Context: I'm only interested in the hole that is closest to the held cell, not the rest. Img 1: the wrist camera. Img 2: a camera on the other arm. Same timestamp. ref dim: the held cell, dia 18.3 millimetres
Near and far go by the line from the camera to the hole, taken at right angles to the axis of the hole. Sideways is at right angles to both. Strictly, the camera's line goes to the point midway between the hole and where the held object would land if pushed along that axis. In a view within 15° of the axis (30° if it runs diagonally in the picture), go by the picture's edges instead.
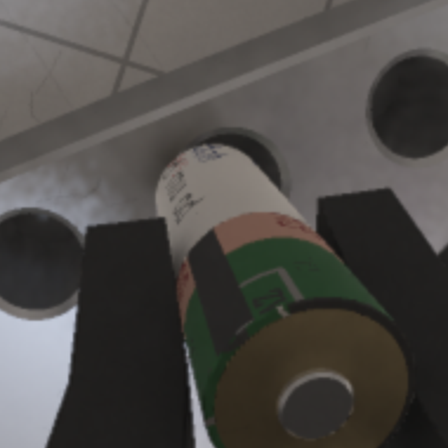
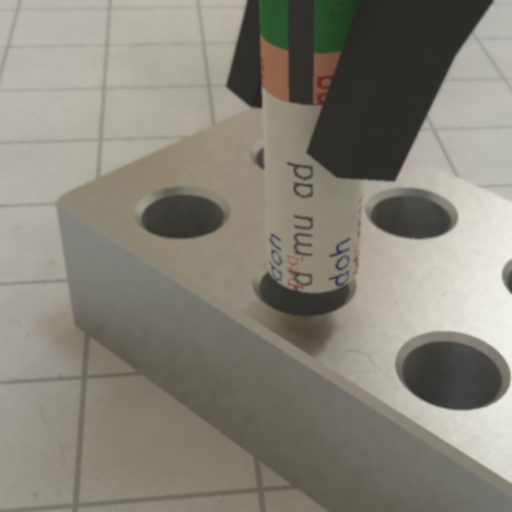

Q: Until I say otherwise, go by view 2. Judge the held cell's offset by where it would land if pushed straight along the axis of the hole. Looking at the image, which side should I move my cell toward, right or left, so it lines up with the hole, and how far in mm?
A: Left, 1.6 mm

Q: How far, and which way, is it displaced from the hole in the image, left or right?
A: 1.6 mm right

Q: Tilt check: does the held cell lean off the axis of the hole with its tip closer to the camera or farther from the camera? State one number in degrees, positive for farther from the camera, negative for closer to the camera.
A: 0

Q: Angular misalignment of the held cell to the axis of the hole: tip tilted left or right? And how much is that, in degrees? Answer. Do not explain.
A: right, 2 degrees

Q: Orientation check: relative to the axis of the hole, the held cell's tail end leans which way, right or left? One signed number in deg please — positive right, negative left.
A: -2

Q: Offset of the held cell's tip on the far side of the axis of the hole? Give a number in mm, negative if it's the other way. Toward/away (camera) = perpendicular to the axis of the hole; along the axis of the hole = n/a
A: -3.8
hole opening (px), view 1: (229, 188)
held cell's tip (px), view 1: (211, 199)
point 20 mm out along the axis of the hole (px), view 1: (248, 226)
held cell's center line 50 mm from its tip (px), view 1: (276, 326)
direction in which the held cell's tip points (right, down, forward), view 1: [-0.07, -0.17, 0.98]
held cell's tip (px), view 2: (313, 265)
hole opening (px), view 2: (304, 282)
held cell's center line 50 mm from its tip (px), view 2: (315, 24)
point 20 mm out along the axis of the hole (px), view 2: (308, 201)
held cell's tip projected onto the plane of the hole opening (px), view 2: (311, 294)
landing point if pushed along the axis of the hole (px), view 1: (206, 186)

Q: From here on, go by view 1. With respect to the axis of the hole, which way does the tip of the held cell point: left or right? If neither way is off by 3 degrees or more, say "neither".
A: neither

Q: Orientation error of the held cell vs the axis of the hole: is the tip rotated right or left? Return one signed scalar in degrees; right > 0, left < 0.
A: -1

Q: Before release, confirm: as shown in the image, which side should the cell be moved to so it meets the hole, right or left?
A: Right

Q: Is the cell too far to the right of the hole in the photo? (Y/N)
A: N
